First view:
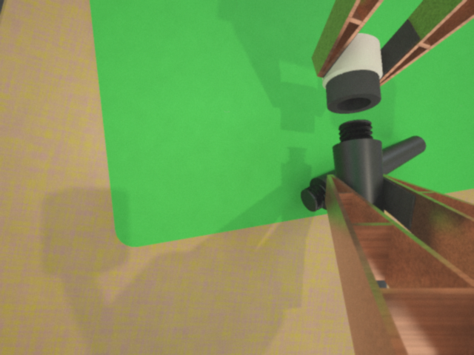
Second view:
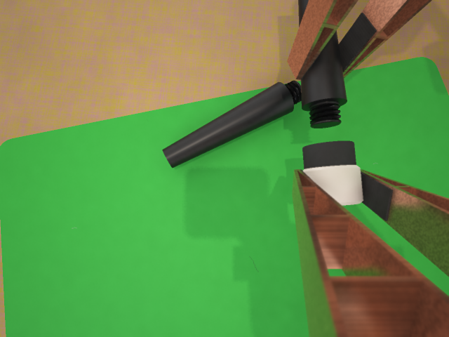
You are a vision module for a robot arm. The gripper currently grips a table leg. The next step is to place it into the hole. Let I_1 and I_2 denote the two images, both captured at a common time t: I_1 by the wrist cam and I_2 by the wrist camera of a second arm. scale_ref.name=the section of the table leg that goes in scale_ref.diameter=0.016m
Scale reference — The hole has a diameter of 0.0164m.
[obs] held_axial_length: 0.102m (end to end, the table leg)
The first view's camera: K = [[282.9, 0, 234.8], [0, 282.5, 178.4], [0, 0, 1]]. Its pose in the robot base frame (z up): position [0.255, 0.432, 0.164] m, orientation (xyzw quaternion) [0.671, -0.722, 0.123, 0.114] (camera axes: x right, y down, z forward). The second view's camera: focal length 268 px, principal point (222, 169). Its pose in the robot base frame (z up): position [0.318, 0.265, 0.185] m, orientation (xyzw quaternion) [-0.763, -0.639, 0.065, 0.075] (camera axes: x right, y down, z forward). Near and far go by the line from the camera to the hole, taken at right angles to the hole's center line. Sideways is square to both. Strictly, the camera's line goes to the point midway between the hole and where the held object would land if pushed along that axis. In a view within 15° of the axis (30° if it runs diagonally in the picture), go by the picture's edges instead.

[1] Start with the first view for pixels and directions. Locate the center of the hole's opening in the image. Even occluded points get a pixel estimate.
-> (353, 104)

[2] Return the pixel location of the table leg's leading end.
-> (354, 124)

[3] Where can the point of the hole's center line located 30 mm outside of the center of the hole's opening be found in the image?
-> (357, 162)

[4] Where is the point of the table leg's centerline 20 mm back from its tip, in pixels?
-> (357, 163)

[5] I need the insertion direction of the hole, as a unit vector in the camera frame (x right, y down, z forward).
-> [-0.01, -0.99, 0.16]

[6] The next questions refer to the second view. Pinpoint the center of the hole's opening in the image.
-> (327, 145)

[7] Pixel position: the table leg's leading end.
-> (325, 125)

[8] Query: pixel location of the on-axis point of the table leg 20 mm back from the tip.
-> (322, 88)

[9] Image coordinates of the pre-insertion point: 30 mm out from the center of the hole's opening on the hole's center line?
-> (322, 89)

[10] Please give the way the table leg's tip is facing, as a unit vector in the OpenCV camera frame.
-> [0.06, 1.00, -0.07]

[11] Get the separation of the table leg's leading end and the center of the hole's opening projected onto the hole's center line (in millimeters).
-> 10.6

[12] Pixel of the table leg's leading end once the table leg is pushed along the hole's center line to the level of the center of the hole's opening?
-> (327, 145)

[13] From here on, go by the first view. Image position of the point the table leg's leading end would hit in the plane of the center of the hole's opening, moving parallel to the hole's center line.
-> (353, 104)
